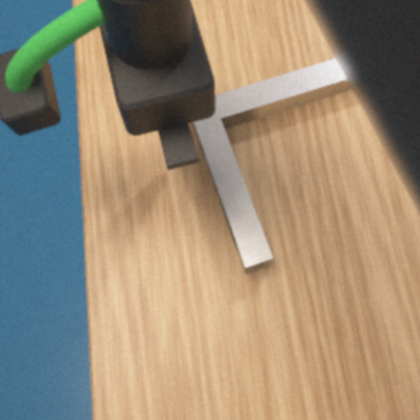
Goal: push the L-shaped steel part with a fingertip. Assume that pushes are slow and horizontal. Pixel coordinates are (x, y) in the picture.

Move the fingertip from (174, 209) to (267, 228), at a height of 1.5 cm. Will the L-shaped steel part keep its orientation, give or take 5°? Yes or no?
No
